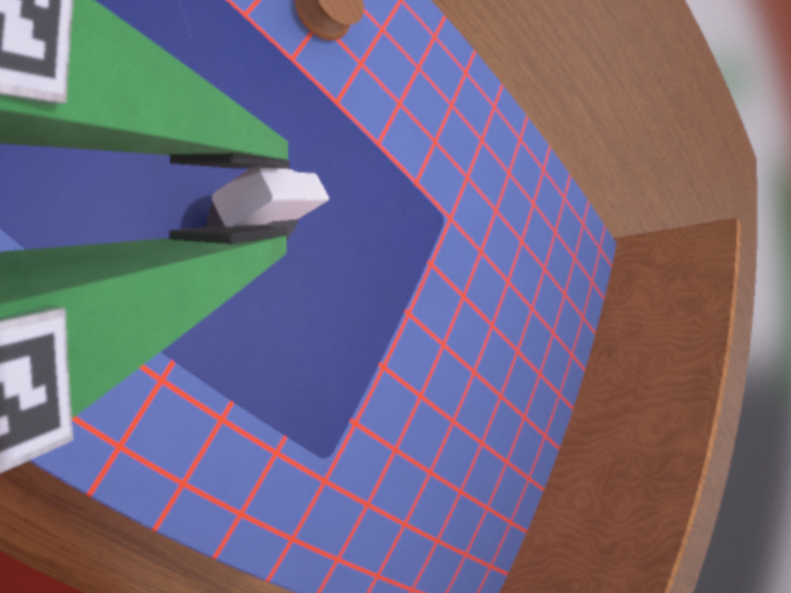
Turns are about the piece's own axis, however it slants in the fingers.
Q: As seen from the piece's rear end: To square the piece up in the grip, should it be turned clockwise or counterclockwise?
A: Clockwise

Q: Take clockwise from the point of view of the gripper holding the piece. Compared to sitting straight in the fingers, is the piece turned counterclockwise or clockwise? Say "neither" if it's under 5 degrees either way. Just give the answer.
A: Counterclockwise

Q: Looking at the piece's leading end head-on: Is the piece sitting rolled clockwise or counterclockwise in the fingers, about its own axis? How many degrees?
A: 31 degrees clockwise

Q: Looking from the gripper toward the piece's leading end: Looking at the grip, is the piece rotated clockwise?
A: No
